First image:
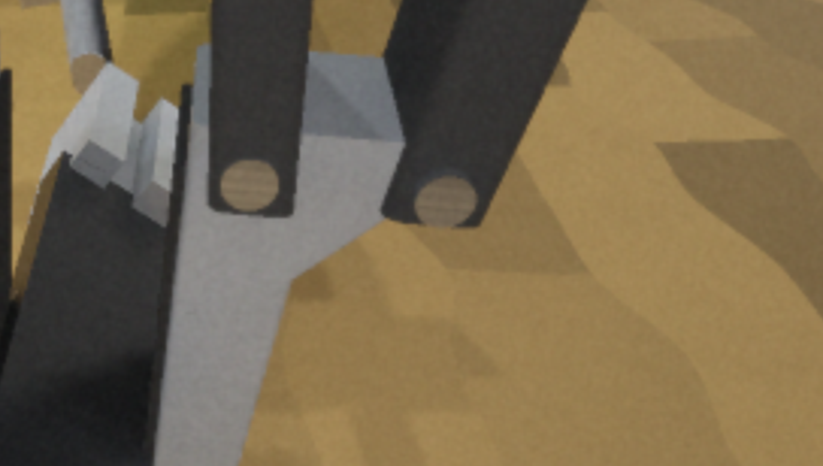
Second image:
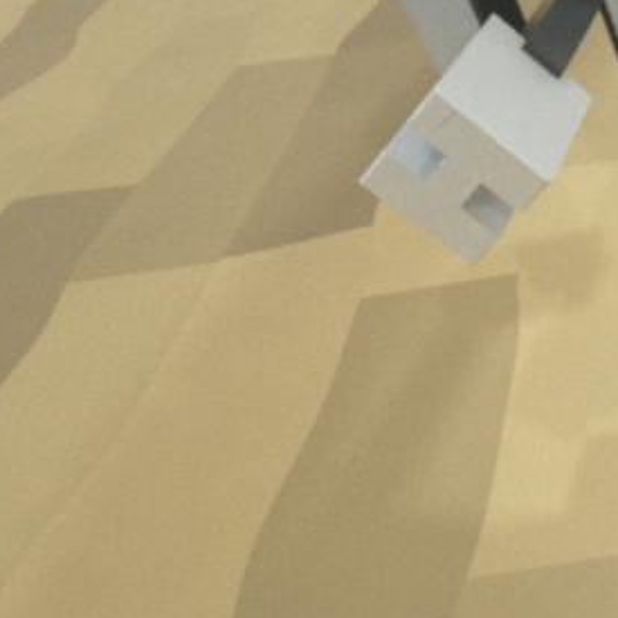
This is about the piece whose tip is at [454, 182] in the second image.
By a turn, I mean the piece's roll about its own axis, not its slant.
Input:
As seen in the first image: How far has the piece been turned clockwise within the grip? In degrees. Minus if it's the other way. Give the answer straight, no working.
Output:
31
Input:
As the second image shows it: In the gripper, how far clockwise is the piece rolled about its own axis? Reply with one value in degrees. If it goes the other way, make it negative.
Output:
-31
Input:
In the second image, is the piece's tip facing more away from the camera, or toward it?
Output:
toward
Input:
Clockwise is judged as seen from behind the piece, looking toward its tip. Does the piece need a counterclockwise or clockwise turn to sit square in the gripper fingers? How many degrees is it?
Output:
31° counterclockwise
